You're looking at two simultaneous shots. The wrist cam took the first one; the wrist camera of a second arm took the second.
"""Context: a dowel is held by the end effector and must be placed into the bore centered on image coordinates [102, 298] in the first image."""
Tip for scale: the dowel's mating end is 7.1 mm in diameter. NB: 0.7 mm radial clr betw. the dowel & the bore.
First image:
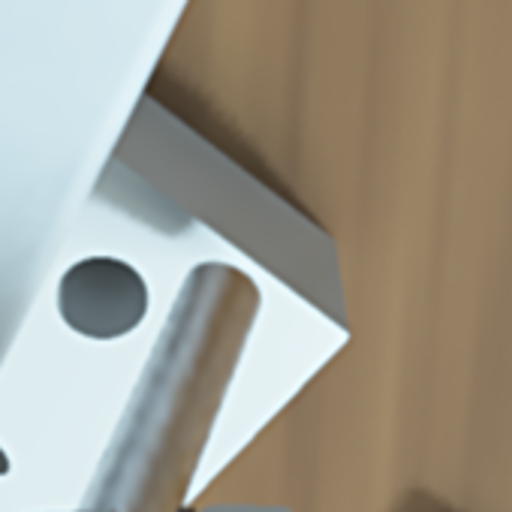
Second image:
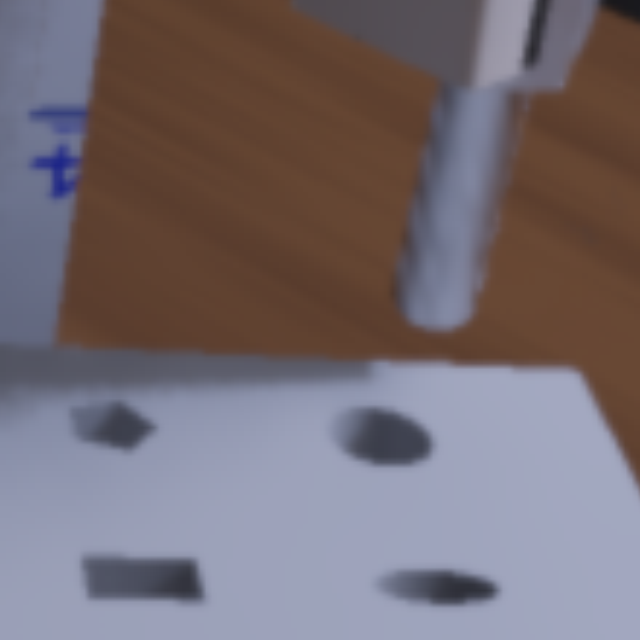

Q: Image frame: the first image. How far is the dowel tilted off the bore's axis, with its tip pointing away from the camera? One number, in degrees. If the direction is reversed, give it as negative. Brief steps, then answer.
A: If it were straight, the dowel would be seen about 29° from end-on
It's seen about 44° from end-on
Its back end leans 44 - 29 = 15° farther from the camera, so its tip points closer to the camera
Final answer: -15

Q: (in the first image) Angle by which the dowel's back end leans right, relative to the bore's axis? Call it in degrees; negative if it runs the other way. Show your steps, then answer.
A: Tip at (225, 287)
20 mm back along its center line: (151, 459)
If it were straight, that would be at (225, 419)
The difference has a component of 70.7 px left
At about 13.24 px/mm, that's 70.7 / 13.24 = 5.3 mm
Its back end leans asin(5.3 / 20) = 15° that way, so its tip points right
Final answer: -15

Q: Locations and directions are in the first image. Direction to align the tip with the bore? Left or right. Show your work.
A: Tip at (225, 287), bore at (102, 298)
Gap along the axis ≈ 6.4 mm
Pushed straight in, it lands at (225, 252)
Its miss has a component of 119.5 px right
Scale that way ≈ 11.04 px/mm
Offset = 119.5 / 11.04 = 10.8 mm
Final answer: Left

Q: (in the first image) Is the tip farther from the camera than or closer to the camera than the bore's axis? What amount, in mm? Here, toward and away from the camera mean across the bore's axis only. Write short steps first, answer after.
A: The first image: tip at (225, 287), bore at (102, 298)
The second image: tip at (432, 301), bore at (379, 436)
Let g be the gap along the axis, d the offset away from the first image's camera, and s the offset to the right in the first image
s ≈ 10.8 mm
In the first image it looks -2.2 mm out along the axis: 0.49 g + 0.87 d - 0.06 s = -2.2
In the second image it looks 11.5 mm out along the axis: 0.86 g - 0.3 d + 0.41 s = 11.5
Solving: g = 6.4 mm, d = -5.4 mm
Final answer: Closer, 5.4 mm
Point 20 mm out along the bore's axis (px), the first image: (84, 424)
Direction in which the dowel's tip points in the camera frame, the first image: [0.29, -0.47, 0.84]
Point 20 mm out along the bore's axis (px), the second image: (423, 210)
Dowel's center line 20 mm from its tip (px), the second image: (474, 132)
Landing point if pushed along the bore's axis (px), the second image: (419, 368)
